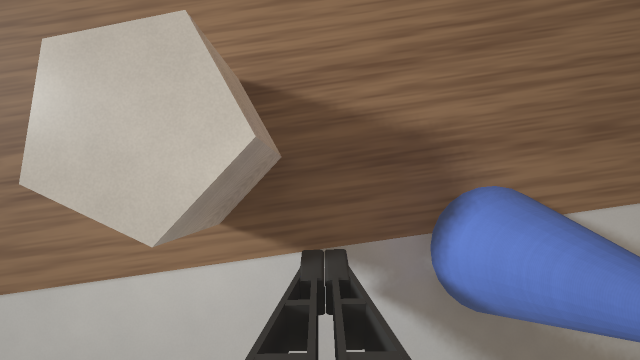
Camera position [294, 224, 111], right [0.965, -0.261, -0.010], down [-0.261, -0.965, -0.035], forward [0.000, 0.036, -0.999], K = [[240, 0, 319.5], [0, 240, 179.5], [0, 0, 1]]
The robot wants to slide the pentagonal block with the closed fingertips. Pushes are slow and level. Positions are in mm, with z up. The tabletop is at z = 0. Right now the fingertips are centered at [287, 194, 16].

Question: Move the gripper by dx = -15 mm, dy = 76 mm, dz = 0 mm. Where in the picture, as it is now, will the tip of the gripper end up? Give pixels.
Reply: [240, 91]

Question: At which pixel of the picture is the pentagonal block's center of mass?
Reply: [176, 138]

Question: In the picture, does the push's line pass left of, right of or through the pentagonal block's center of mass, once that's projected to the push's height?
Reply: Right of it

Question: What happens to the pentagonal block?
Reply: It slides, and turns counterclockwise by about 40° (seen from above).
